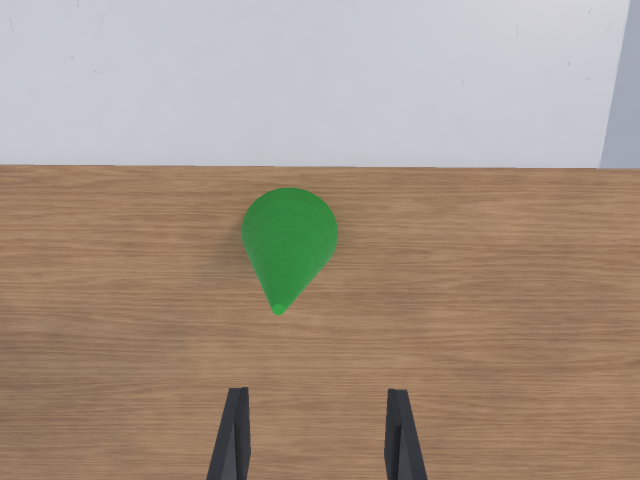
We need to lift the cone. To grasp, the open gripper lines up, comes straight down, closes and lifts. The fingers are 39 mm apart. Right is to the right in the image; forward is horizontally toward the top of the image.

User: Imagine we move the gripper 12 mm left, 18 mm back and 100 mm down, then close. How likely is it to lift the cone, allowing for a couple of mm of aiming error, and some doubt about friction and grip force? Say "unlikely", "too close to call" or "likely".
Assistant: too close to call

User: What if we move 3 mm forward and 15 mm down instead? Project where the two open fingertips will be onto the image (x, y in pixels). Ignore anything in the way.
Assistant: (255, 379) and (381, 381)

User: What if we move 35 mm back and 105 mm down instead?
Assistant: (278, 339) and (360, 340)
